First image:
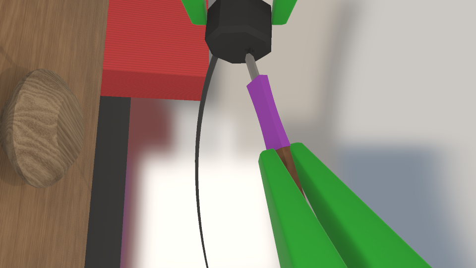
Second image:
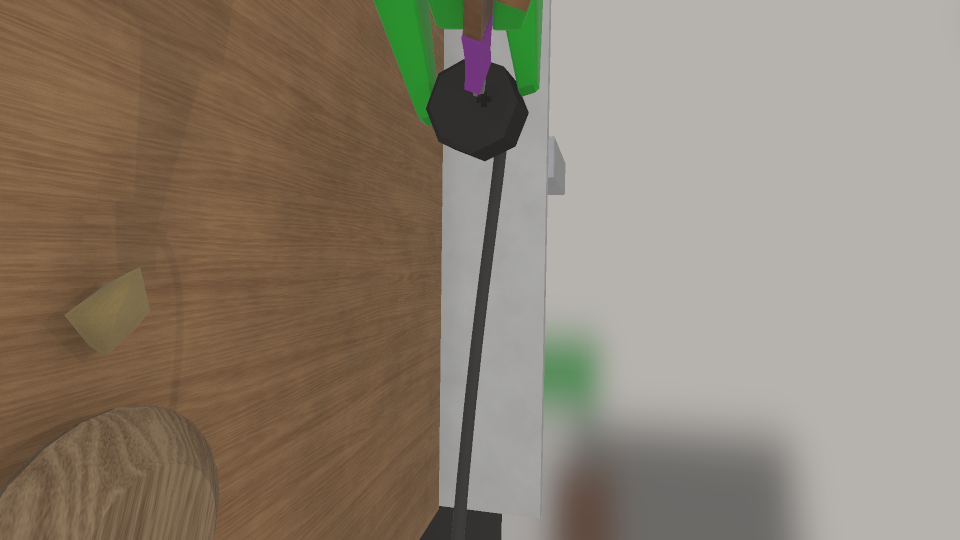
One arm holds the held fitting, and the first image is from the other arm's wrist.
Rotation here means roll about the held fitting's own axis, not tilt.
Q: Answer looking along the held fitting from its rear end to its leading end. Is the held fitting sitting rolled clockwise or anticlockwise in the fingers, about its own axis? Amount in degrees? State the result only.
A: Clockwise, 18.8 deg

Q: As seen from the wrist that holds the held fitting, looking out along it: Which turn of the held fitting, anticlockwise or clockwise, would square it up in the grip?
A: Anticlockwise

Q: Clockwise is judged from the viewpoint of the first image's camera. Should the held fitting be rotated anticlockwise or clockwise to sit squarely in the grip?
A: Anticlockwise
